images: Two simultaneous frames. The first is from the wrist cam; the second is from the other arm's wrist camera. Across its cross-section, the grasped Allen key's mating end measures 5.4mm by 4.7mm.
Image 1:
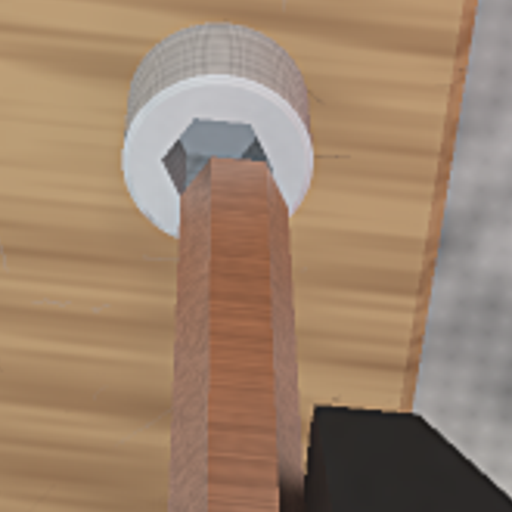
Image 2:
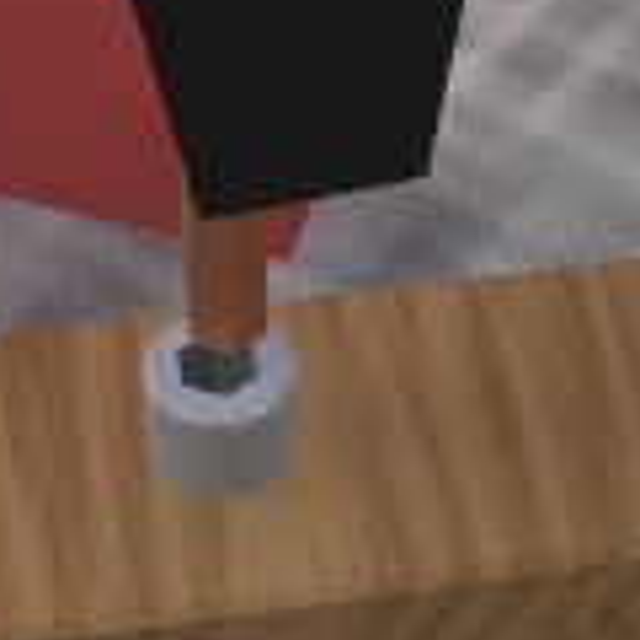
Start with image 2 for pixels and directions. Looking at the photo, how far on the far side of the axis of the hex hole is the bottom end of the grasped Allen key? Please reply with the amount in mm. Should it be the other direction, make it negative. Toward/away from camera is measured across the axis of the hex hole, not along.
1.0
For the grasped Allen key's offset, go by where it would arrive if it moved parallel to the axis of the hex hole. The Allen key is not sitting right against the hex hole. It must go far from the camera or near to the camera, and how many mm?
Near to the camera, by 1.0 mm.
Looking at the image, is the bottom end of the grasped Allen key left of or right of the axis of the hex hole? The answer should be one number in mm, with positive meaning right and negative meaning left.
0.5
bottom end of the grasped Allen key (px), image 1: (234, 198)
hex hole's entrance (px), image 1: (217, 165)
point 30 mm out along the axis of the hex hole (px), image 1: (215, 488)
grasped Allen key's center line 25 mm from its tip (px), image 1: (236, 468)
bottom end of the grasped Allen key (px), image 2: (225, 327)
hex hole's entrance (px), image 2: (218, 364)
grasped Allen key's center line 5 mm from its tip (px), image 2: (224, 270)
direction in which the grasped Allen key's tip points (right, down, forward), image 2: [-0.06, 0.59, 0.81]
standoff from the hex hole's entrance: 2.3 mm
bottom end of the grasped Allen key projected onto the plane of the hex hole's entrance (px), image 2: (226, 352)
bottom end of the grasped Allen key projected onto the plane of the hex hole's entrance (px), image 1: (233, 179)
